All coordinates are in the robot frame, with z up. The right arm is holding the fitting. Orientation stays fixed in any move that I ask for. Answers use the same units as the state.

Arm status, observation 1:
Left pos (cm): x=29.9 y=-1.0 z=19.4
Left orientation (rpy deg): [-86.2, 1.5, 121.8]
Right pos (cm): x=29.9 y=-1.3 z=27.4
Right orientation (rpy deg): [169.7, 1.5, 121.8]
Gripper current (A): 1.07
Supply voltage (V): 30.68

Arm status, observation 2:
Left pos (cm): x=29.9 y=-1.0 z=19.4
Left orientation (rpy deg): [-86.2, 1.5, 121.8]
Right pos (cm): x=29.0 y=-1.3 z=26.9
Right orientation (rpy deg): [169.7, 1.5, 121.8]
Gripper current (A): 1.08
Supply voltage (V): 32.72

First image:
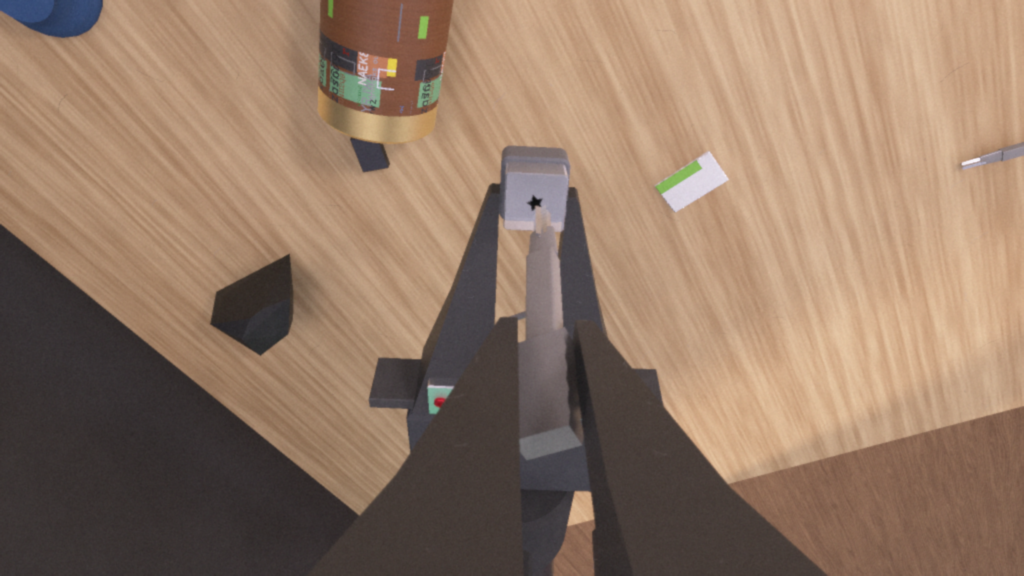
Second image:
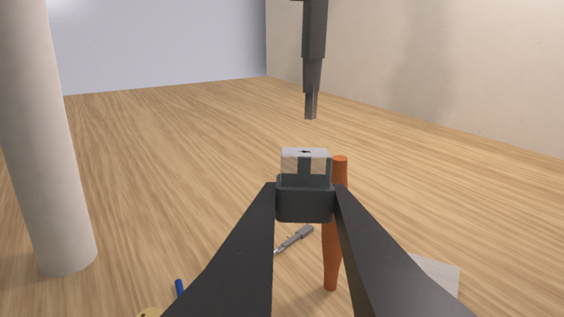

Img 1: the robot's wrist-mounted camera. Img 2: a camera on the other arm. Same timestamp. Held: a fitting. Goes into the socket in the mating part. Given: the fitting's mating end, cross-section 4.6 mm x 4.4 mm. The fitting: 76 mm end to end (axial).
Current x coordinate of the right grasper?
29.0 cm

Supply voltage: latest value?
32.72 V
